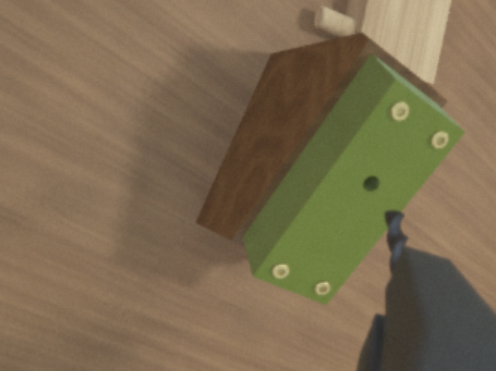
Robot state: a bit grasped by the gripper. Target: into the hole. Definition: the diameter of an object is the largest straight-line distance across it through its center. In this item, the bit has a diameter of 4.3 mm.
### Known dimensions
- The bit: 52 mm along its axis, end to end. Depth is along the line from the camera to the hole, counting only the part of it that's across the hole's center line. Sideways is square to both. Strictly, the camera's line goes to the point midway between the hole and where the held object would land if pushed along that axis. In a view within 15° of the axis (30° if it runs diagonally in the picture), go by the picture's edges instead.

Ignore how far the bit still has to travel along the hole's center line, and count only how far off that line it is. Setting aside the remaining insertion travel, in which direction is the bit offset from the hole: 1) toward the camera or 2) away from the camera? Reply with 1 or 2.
1
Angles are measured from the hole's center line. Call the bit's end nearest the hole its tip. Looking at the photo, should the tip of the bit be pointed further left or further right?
It should be pointed further left.
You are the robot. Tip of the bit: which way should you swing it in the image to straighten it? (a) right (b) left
b
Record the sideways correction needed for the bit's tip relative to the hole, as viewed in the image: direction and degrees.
Left, 10°
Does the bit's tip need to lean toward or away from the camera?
It needs to lean toward the camera.
